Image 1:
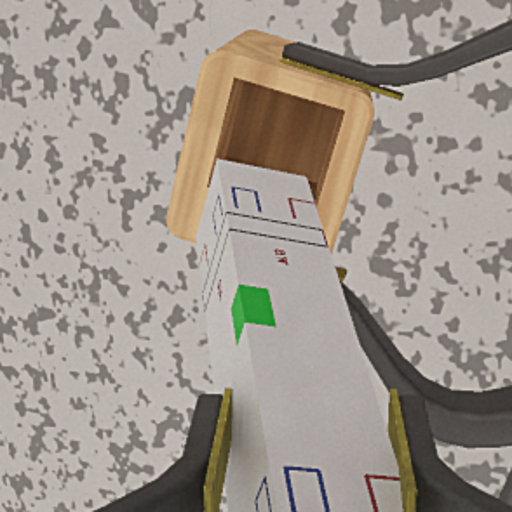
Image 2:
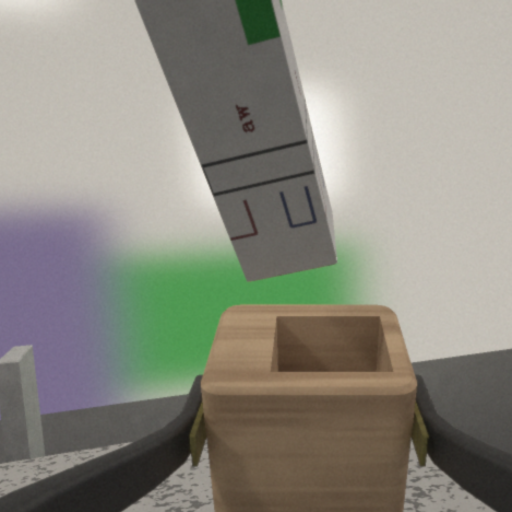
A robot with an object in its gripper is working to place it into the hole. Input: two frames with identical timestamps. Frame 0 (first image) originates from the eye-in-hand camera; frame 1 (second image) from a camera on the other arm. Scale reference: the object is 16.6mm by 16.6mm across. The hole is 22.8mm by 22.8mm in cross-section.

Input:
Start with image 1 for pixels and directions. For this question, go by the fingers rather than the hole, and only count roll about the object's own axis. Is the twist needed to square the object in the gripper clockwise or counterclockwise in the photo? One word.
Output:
counterclockwise

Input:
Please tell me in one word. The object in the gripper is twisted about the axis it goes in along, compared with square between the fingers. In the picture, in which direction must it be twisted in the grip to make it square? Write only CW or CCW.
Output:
CCW

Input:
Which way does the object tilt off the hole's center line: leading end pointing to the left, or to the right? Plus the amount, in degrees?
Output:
Left, 11°

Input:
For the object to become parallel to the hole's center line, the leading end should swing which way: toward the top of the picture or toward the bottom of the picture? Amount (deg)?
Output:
Down, 17°

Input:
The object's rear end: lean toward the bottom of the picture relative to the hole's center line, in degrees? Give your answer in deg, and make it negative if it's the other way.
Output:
+17

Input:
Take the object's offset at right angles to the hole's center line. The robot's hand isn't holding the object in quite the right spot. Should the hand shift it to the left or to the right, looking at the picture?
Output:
It should shift it to the right.

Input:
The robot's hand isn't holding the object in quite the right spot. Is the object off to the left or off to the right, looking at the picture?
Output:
It's off to the left.

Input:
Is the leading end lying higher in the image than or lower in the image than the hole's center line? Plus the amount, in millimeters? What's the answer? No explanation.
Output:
Lower, 7 mm

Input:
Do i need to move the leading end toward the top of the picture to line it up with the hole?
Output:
Yes
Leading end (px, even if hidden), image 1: (249, 205)
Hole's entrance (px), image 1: (274, 149)
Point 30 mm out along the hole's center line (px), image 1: (262, 182)
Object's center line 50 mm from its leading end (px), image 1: (288, 386)
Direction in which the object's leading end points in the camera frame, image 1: [-0.17, -0.63, 0.76]
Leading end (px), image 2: (292, 248)
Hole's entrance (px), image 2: (329, 341)
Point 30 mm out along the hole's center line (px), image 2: (332, 194)
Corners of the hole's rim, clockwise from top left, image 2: (276, 316), (379, 316), (393, 371), (270, 371)
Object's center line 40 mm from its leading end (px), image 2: (222, 22)
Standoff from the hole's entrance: 19 mm
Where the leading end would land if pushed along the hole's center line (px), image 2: (293, 338)
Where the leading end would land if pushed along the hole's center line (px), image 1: (258, 182)
